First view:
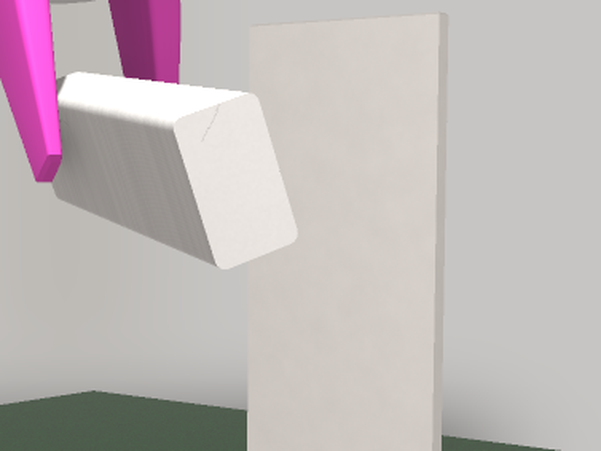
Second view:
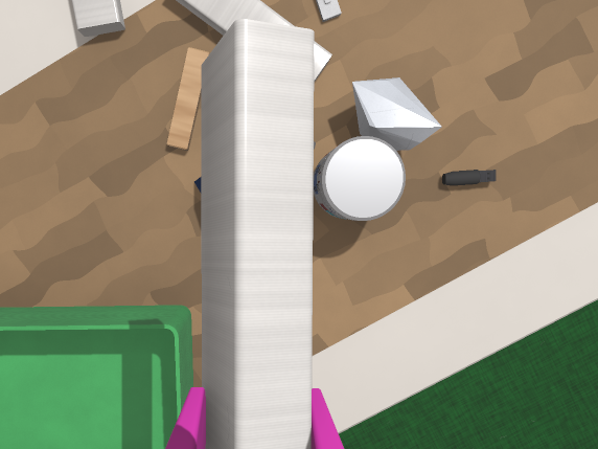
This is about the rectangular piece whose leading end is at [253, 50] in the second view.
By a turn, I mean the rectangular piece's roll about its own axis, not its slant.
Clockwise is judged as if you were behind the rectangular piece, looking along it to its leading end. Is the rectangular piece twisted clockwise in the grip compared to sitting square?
yes
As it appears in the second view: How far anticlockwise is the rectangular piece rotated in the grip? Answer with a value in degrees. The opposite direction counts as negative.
-20.3
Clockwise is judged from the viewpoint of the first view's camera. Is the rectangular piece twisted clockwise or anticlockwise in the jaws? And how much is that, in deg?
anticlockwise, 20.3°
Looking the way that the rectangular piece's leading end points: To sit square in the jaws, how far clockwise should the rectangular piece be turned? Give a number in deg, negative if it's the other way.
-20.3
